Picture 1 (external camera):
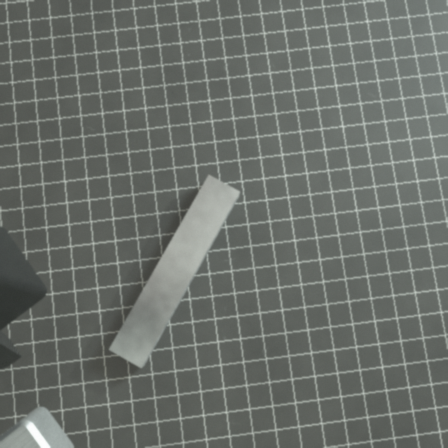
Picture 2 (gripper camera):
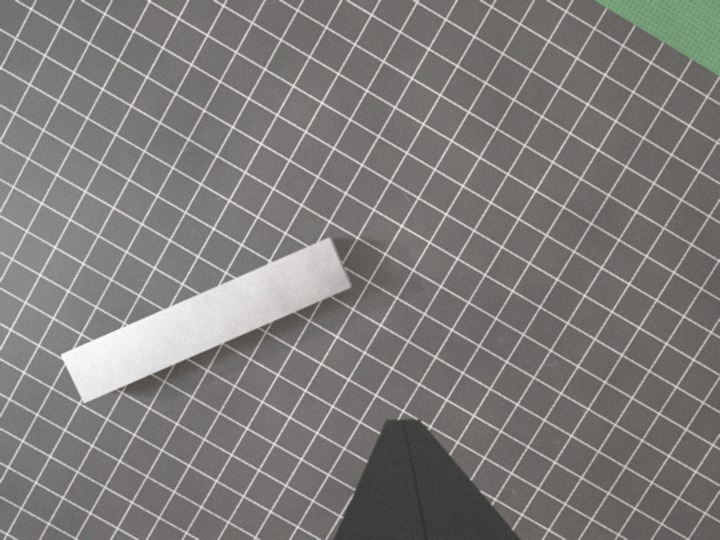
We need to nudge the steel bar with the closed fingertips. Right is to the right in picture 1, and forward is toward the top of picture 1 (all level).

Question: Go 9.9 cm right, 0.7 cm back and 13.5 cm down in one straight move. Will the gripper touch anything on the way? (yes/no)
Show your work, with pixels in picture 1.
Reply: Path of the gripper's tip: [10, 352] to [186, 348]
Height above the table: 17.5 cm to 4.1 cm
Nothing is in the way.
Answer: no
